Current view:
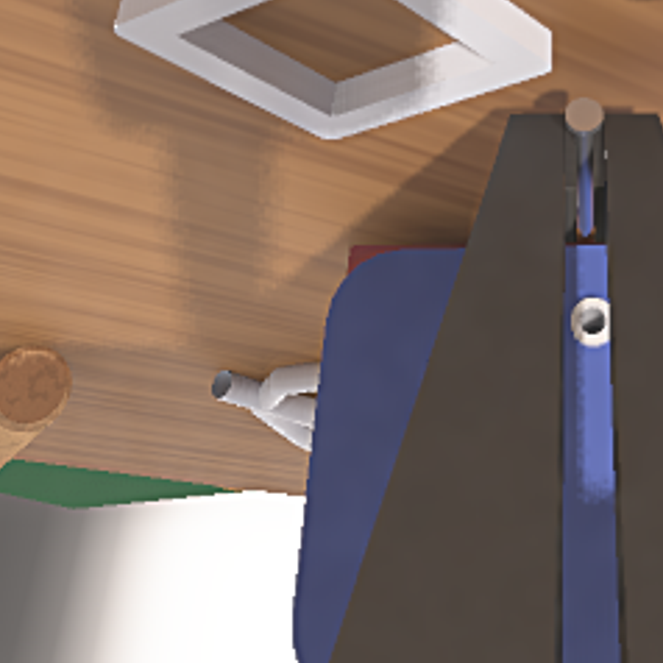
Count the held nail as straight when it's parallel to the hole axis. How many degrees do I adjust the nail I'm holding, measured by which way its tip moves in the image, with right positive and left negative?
3°

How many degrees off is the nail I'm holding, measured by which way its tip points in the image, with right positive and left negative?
-3°

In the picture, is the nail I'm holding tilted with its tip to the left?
Yes

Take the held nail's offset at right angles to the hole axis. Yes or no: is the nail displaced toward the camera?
No

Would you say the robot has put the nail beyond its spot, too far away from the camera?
Yes

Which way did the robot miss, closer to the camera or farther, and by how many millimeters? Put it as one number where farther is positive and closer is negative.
+3.2 mm

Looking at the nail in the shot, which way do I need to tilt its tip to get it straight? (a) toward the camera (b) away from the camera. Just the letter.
b

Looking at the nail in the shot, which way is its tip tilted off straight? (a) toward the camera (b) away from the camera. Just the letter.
a
